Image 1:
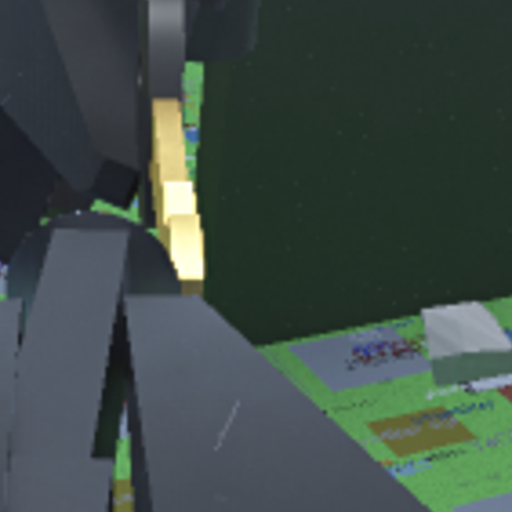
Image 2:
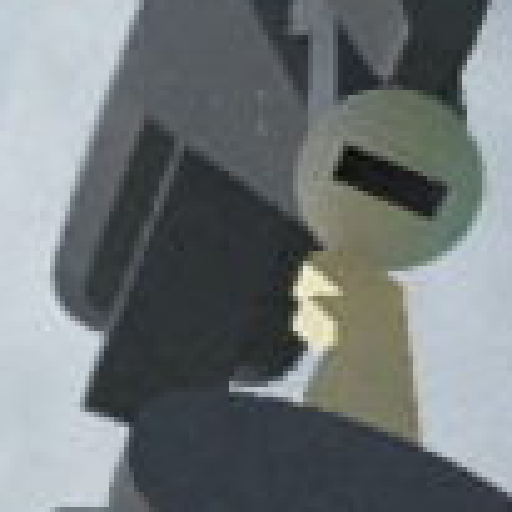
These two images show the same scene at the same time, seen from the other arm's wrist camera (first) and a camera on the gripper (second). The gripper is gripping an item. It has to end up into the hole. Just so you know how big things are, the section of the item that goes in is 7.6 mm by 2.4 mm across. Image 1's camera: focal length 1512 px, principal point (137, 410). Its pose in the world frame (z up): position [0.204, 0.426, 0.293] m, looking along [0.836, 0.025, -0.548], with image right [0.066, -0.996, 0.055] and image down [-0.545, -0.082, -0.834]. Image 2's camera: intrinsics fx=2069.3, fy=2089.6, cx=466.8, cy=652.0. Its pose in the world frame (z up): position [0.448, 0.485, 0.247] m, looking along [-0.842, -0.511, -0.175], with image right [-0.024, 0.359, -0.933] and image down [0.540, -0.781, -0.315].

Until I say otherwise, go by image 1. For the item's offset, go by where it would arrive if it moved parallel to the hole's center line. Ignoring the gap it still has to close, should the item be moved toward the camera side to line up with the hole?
No

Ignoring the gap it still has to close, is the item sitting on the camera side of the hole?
Yes

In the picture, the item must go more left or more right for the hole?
More left

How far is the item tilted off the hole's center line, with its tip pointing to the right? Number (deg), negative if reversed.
+6

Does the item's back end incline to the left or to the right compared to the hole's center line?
Left

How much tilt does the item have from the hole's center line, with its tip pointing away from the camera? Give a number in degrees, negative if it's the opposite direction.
+1

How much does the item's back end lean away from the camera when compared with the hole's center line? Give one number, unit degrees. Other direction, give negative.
-1

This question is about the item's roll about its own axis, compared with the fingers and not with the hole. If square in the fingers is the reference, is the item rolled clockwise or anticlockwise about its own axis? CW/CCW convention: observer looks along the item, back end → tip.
Clockwise
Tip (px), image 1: (186, 291)
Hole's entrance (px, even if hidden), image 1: (93, 294)
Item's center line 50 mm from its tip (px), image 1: (156, 84)
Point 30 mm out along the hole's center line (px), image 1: (120, 162)
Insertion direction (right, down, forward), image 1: [-0.06, 0.48, -0.88]
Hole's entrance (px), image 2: (390, 182)
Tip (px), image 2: (347, 268)
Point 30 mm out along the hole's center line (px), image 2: (399, 371)
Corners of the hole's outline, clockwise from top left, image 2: (345, 141), (450, 185), (434, 221), (330, 178)
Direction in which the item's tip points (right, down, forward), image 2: [-0.06, -0.48, 0.88]
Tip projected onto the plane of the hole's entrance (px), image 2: (347, 266)
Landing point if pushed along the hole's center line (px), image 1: (186, 292)
